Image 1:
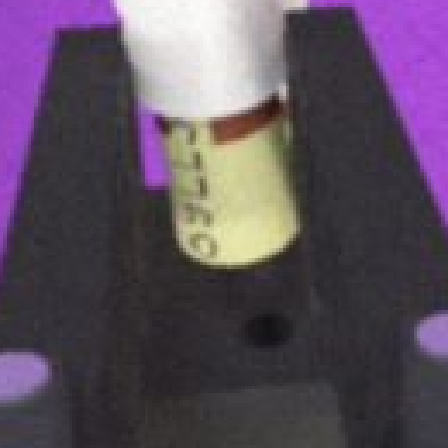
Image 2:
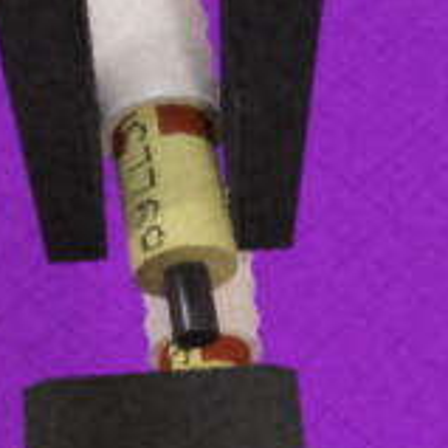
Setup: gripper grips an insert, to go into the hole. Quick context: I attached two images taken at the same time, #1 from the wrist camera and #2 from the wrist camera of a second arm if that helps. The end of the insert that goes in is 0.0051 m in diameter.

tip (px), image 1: (249, 290)
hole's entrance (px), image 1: (267, 330)
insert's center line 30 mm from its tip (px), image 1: (203, 28)
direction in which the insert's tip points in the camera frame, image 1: [0.11, 0.82, 0.56]
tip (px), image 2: (197, 339)
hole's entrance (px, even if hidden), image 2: (216, 404)
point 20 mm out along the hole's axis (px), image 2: (202, 242)
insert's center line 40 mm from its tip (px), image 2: (144, 26)
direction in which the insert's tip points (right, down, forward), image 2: [0.16, 0.94, -0.30]
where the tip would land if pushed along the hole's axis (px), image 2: (202, 397)
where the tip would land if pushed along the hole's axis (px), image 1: (253, 344)
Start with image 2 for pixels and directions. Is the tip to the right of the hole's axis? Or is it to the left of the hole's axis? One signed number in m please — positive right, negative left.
-0.0015
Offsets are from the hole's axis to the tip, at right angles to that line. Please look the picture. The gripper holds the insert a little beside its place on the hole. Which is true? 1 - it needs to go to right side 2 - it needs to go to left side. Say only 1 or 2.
1
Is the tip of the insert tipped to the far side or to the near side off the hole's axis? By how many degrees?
far side, 3°
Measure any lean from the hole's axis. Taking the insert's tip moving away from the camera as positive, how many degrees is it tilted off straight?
3°
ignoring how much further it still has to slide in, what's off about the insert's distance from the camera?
it's too close
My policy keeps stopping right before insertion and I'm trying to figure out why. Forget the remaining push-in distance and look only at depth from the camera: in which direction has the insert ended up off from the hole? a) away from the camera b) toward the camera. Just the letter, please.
b
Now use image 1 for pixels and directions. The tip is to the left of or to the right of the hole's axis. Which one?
left
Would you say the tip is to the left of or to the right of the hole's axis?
left
